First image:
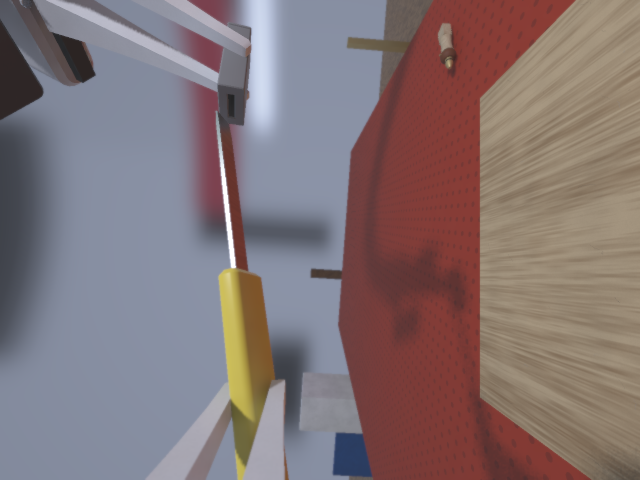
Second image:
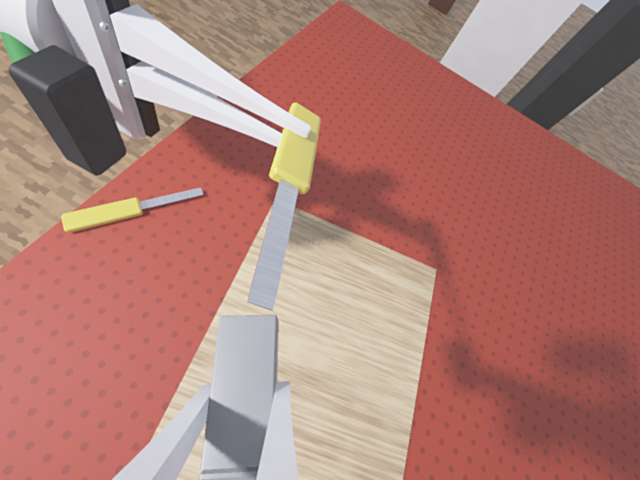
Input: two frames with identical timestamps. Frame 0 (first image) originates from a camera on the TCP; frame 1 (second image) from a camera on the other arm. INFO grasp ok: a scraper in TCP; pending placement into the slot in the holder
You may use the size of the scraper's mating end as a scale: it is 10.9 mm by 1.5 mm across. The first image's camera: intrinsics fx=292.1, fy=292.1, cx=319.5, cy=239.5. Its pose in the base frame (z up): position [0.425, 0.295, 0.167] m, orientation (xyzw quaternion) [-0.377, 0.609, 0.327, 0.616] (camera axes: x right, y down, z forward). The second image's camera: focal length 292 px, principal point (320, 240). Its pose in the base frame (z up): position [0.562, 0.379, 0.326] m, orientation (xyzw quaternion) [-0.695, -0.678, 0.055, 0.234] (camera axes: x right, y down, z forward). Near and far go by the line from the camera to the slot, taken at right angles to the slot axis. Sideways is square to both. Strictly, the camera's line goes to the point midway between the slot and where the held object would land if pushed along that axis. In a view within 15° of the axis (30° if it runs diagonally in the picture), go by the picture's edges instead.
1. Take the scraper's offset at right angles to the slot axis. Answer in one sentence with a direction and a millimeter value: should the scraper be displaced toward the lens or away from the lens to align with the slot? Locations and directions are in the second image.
It should be displaced 4 mm away from the lens.
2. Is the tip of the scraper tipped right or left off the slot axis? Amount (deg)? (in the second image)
left, 9°
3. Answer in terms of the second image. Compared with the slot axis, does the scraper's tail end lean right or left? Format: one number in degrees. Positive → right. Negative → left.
9
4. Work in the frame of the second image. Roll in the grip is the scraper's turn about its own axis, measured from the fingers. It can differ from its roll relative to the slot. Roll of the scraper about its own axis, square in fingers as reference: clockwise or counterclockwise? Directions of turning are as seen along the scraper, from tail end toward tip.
counterclockwise
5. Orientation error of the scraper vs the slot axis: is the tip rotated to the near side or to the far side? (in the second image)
near side
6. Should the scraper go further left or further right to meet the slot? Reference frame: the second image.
left
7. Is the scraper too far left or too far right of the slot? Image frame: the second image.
right
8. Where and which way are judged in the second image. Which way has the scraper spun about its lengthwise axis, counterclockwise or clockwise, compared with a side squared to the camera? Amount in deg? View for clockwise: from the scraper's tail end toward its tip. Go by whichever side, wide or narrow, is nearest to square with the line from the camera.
counterclockwise, 16°
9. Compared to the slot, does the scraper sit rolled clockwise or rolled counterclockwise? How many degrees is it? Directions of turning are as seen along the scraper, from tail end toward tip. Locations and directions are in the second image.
counterclockwise, 28°
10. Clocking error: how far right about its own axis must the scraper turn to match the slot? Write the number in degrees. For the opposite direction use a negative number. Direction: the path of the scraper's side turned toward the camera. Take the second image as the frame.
-28
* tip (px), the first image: (222, 118)
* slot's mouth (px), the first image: (231, 106)
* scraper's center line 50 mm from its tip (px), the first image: (234, 217)
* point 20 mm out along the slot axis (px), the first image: (227, 138)
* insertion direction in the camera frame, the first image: [-0.04, -0.89, 0.45]
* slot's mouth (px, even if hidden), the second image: (250, 318)
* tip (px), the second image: (260, 306)
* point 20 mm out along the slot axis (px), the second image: (254, 270)
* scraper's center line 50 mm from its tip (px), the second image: (282, 214)
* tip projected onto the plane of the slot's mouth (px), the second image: (259, 316)
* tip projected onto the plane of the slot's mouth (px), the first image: (223, 112)
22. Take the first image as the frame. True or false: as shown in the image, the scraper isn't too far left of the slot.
False
